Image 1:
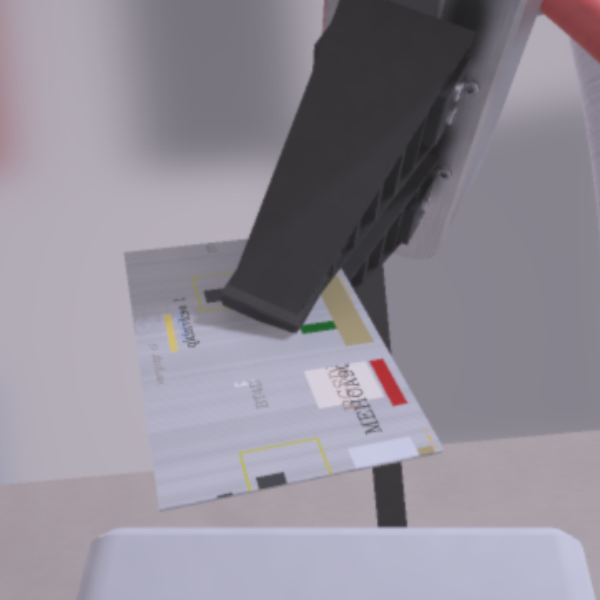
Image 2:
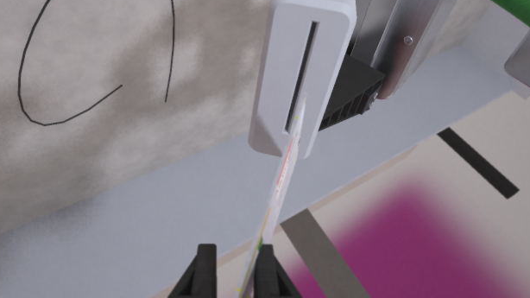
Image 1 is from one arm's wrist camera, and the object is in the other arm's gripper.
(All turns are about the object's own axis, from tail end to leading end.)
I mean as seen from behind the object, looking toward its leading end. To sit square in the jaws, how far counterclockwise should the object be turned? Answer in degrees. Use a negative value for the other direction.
-5.4
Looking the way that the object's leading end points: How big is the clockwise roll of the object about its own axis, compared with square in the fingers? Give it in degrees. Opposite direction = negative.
-5.4
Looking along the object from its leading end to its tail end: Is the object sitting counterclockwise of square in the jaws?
No
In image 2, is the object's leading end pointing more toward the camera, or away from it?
Away
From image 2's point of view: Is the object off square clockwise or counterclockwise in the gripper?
Counterclockwise
